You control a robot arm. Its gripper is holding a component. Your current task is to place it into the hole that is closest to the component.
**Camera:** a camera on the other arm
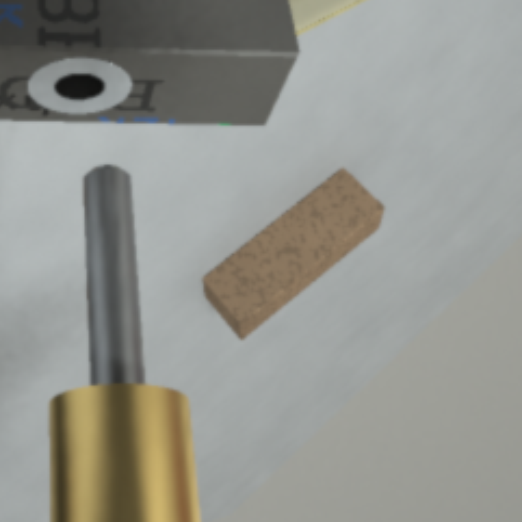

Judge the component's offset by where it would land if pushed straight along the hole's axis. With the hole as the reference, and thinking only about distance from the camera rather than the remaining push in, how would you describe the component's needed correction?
Further from the camera

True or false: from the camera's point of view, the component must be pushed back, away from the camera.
True

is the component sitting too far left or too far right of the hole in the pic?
too far right
